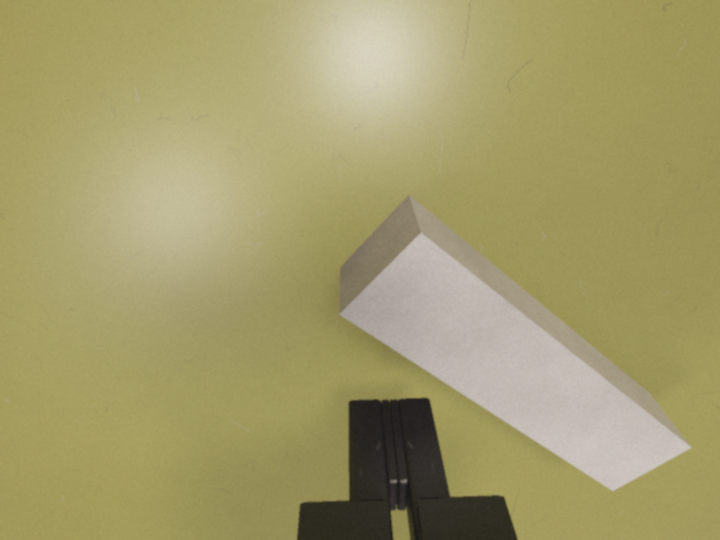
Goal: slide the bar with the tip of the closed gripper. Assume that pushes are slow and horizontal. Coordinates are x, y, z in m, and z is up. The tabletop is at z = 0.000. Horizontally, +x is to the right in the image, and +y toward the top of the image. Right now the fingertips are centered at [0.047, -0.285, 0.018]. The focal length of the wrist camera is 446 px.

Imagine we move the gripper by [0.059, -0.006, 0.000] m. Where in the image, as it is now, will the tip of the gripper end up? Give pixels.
[573, 421]

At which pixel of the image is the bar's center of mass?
[523, 361]

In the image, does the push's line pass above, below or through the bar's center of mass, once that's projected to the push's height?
Below it

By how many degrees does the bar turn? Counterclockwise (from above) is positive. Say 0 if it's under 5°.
18
